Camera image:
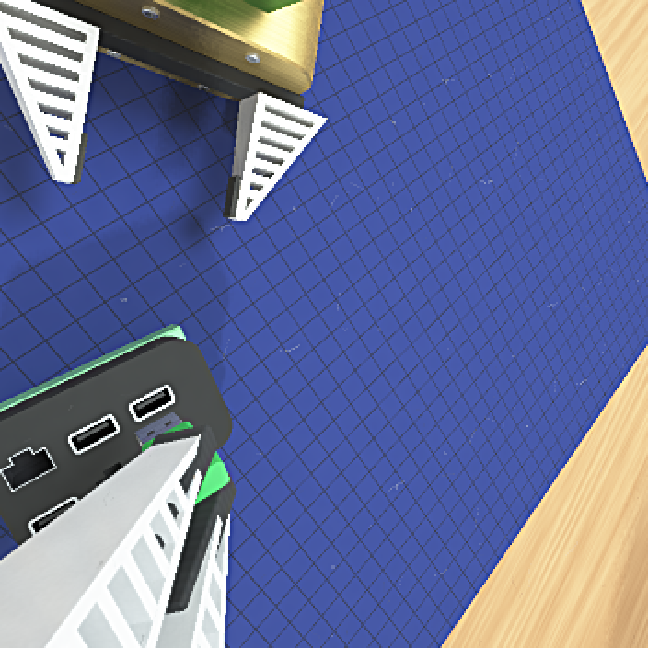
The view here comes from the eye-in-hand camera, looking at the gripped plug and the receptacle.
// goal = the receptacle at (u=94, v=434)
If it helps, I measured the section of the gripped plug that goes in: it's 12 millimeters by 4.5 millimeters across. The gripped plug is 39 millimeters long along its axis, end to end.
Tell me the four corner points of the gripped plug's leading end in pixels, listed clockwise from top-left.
(134, 432), (173, 411), (178, 423), (140, 444)
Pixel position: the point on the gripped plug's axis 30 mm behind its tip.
(189, 469)
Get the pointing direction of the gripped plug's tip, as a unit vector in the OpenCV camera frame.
[-0.61, -0.14, 0.78]
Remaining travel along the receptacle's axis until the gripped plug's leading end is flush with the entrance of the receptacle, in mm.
Hard to tell when looking along the axis: about 17 to 38 mm. A side view would help.
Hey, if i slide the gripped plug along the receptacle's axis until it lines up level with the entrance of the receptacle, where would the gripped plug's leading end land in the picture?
(141, 411)
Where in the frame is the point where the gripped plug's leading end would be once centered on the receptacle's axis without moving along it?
(104, 453)
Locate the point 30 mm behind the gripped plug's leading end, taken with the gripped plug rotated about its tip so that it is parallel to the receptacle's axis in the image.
(182, 452)
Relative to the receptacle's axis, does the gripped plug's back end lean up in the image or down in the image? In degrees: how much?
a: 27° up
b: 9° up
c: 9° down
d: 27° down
c
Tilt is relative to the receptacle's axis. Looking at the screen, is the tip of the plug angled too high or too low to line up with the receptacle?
Too high
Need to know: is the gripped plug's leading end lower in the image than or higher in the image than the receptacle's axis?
higher
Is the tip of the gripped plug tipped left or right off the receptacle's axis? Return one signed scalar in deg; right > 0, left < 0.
-4
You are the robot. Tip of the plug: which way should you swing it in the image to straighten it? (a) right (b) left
a
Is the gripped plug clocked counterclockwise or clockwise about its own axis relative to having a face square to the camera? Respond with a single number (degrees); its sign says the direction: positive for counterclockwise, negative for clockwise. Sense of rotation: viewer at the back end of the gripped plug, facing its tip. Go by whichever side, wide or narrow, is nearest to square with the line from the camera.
-11
